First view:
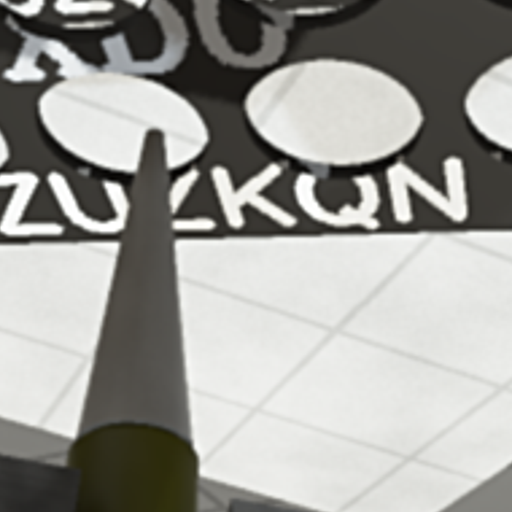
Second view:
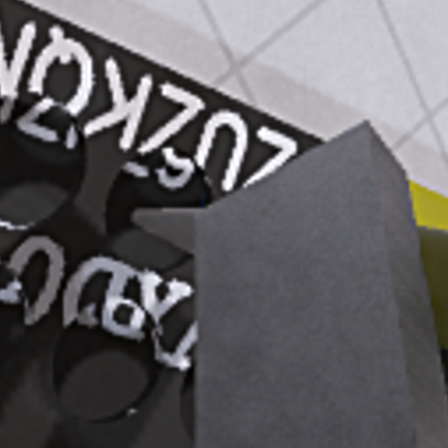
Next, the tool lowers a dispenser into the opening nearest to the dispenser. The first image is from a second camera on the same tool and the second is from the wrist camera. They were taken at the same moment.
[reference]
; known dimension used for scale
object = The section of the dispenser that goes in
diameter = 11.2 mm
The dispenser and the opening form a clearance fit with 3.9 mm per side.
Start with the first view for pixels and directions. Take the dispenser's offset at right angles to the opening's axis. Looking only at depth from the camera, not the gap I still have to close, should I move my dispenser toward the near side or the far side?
Toward the far side.
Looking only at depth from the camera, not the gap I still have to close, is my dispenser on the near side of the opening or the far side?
It's on the near side.
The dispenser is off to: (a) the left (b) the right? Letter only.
b
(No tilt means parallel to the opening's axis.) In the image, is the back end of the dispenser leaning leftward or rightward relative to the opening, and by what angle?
Rightward, 5°
